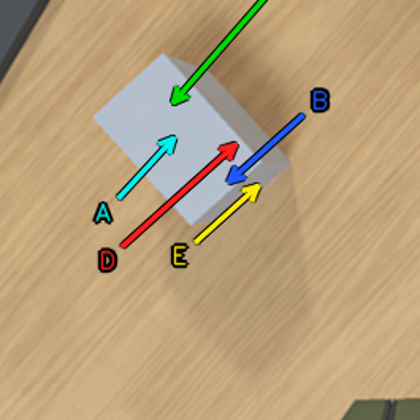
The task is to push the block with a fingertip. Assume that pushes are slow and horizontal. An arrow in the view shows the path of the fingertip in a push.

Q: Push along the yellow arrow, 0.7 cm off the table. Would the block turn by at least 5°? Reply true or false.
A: true
